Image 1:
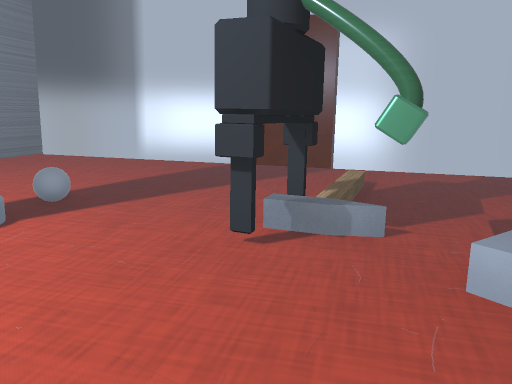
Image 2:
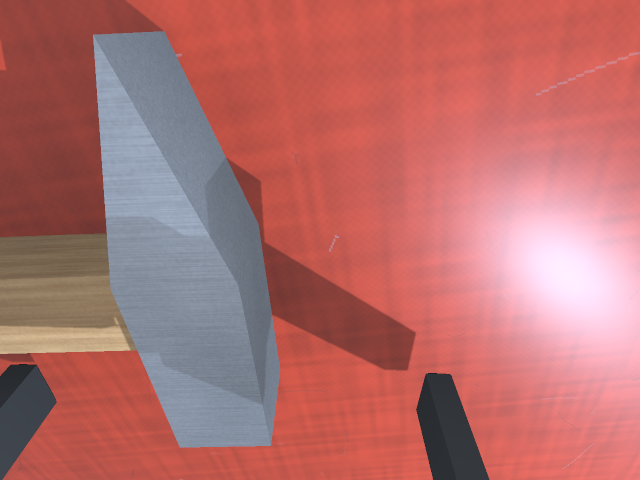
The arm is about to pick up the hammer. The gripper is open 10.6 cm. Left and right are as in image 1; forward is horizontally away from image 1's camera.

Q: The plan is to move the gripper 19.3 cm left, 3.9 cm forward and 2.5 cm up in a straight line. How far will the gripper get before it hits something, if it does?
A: All the way
